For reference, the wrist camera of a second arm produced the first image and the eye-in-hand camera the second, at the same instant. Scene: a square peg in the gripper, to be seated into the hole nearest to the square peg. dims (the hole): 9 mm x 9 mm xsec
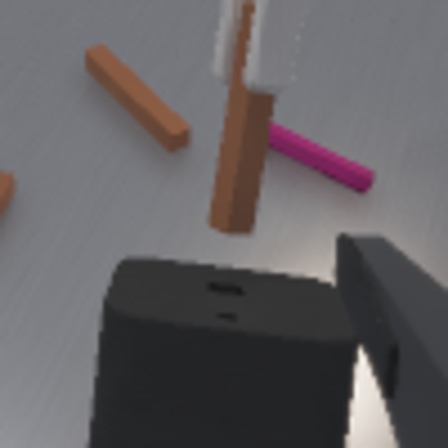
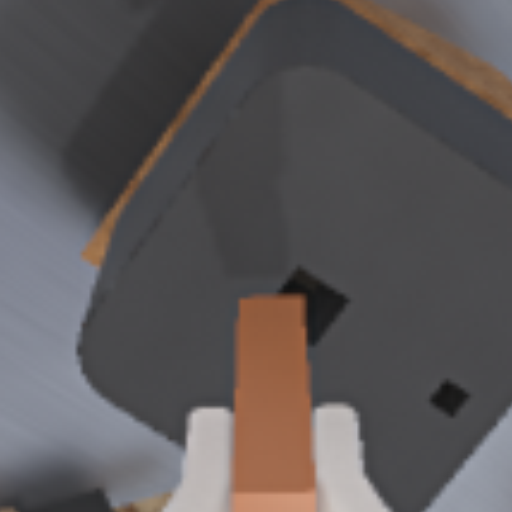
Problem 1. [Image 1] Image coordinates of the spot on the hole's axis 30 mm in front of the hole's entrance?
(238,172)

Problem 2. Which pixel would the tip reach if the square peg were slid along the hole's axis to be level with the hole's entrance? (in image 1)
(223,283)

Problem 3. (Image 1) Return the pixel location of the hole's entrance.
(225,288)

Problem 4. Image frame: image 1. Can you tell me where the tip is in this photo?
(230,230)

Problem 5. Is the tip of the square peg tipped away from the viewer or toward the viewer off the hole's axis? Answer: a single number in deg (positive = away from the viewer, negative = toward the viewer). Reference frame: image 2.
2.1

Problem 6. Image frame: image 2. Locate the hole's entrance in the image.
(306,307)

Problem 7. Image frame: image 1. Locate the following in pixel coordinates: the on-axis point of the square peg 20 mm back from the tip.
(242,154)

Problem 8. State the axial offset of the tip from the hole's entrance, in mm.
14.0

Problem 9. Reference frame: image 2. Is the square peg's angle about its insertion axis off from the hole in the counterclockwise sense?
Yes.

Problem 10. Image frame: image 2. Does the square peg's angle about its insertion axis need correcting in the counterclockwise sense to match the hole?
No.

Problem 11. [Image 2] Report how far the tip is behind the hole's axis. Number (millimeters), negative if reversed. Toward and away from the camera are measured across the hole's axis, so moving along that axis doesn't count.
-2.7

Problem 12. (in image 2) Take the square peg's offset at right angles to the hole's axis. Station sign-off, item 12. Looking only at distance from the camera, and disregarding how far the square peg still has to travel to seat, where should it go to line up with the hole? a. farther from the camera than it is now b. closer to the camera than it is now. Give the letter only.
a

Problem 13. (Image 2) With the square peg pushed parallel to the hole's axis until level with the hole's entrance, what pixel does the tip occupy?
(273,288)

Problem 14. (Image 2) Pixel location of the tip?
(271,326)

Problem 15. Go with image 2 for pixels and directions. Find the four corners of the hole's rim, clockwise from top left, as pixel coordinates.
(298,265), (350,299), (314,347), (261,314)

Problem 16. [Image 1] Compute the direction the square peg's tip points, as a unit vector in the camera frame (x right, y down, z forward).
[-0.15, 0.98, 0.12]

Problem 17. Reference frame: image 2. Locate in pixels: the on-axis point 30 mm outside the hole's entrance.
(305,396)
